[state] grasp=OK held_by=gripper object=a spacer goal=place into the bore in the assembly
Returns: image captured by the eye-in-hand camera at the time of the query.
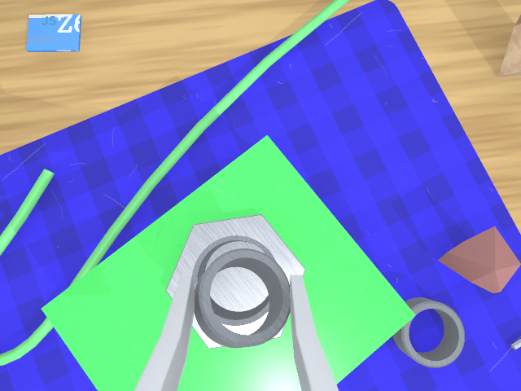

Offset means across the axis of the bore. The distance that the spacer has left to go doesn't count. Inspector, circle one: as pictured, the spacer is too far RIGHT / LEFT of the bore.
Right
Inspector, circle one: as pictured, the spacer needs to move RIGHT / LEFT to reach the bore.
Left
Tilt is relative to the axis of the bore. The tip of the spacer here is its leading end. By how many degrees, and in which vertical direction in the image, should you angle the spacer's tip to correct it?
15° up
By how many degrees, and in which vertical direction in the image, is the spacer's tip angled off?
15° down
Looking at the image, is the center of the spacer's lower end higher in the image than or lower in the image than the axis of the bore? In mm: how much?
lower, 7 mm
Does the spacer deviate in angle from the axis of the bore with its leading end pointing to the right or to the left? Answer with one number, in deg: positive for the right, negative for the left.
-17
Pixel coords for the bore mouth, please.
(236, 279)
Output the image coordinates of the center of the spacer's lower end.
(237, 300)
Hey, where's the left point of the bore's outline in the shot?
(196, 279)
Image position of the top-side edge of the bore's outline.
(236, 240)
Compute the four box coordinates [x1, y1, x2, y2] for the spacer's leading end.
[193, 257, 278, 348]
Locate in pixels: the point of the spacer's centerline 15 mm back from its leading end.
(247, 294)
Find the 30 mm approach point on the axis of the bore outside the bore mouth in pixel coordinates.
(230, 287)
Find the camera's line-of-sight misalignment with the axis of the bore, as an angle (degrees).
6°
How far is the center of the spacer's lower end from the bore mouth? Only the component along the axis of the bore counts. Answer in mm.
Hard to tell when looking along the axis: about 9 to 26 mm. A look from the side would settle it.
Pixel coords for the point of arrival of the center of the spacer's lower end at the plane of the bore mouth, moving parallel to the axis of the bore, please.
(239, 295)
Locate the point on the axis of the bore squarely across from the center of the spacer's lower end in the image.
(233, 283)
